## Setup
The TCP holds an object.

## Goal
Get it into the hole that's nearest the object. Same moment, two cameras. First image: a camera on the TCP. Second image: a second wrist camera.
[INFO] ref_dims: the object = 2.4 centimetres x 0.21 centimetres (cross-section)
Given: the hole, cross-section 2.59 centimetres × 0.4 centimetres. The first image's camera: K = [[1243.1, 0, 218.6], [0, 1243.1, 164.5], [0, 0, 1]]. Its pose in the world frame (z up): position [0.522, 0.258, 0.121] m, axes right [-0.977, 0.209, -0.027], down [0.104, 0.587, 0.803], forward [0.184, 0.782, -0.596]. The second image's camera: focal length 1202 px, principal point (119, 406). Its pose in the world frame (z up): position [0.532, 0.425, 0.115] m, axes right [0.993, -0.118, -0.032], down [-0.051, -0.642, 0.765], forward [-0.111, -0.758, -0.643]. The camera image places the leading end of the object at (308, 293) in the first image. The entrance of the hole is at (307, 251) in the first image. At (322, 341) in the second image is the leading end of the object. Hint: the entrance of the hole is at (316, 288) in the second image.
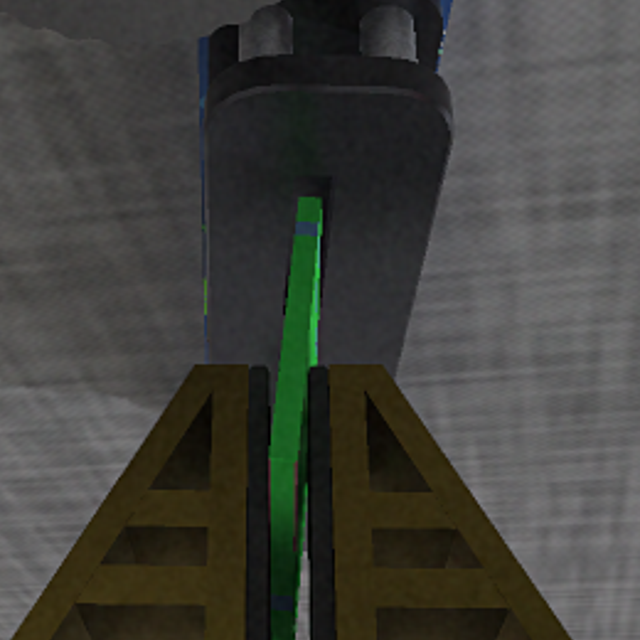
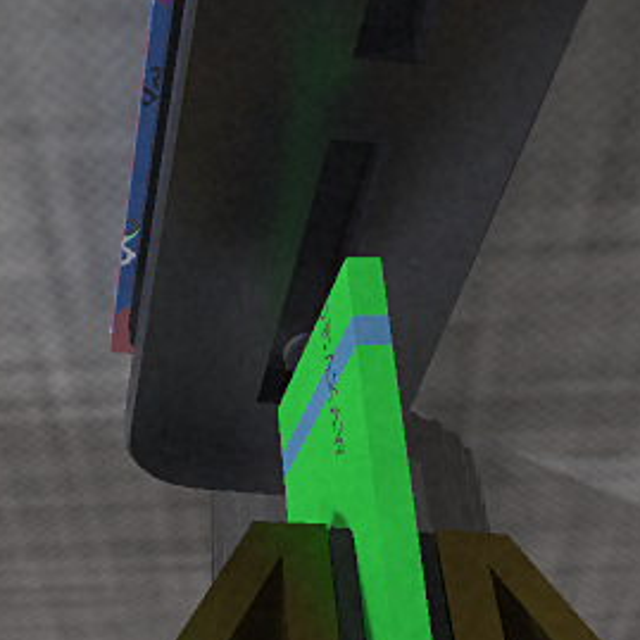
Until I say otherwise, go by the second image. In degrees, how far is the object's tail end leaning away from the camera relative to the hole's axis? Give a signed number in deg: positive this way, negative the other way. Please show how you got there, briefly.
If it were straight, the object would be seen about 47° from end-on
It's seen about 66° from end-on
Its tail end leans 66 - 47 = 19° farther from the camera, so its leading end points closer to the camera
Answer: +19

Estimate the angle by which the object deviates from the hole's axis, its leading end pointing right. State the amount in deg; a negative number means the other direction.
0

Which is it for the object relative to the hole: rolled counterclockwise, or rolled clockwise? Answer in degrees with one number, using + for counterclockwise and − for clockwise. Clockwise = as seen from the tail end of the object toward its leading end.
+3
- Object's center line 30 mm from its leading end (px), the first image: (284, 543)
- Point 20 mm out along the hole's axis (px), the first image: (311, 435)
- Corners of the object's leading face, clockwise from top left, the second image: (345, 255), (380, 255), (304, 406), (277, 406)
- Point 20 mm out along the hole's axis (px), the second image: (341, 519)
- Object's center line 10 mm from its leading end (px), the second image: (337, 479)
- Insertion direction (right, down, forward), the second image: [0.03, -0.77, 0.64]
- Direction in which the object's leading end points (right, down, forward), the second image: [-0.04, -0.93, 0.37]
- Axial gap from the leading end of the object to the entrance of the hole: 5.0 mm
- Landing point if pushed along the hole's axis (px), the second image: (316, 290)
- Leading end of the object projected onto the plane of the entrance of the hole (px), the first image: (307, 250)
